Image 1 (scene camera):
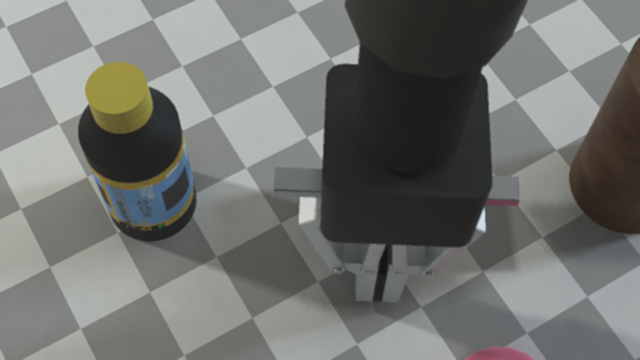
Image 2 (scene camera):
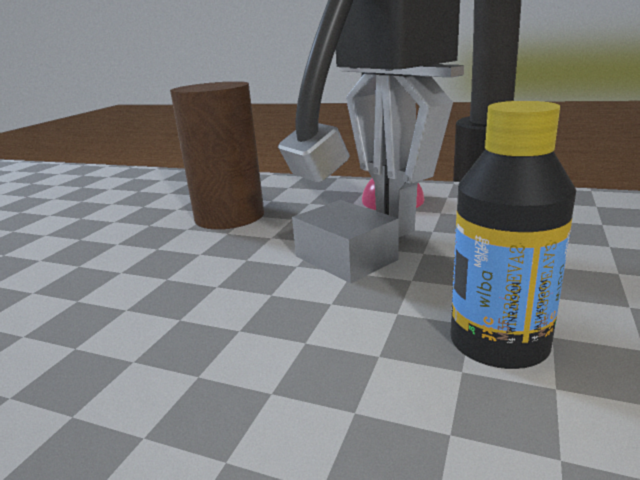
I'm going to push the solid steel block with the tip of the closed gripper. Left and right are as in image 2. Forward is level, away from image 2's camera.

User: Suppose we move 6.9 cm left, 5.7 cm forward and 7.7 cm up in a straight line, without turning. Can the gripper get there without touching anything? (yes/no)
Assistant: yes
